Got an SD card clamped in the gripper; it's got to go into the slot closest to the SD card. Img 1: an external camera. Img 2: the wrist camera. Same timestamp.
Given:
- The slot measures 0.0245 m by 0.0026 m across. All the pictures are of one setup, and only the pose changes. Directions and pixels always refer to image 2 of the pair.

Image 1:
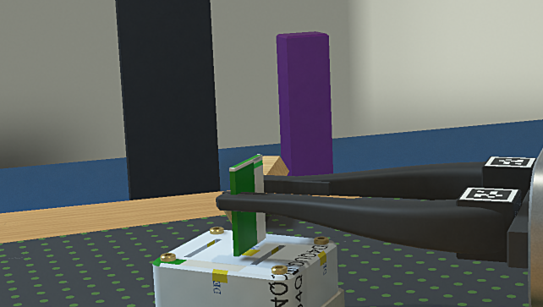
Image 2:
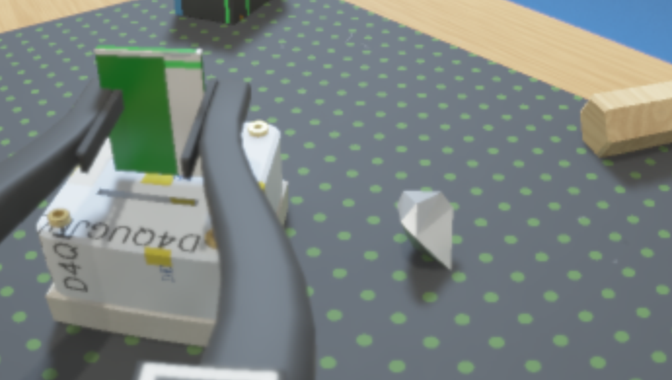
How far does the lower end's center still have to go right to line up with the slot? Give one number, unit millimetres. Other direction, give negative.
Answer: -4.8

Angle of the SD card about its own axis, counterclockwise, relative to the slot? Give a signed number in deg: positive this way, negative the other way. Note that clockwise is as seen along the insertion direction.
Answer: 2

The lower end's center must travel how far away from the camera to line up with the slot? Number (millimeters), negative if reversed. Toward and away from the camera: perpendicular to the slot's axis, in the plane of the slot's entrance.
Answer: -6.8

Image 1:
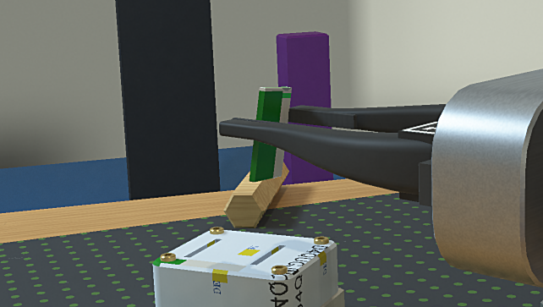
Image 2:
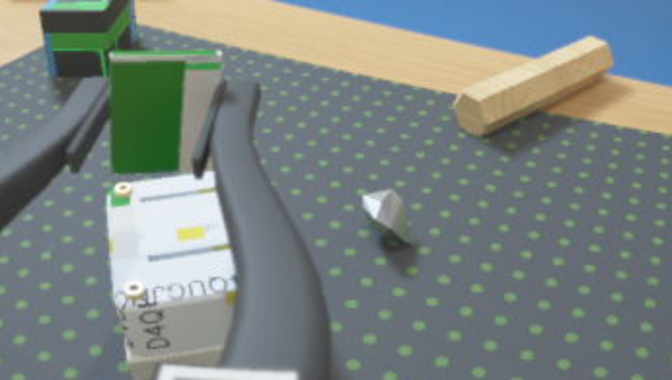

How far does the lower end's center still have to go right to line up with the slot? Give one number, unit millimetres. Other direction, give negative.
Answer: 4.8

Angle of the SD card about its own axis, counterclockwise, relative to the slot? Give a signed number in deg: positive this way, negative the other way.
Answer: 3

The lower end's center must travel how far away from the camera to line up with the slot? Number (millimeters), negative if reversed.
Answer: 2.7
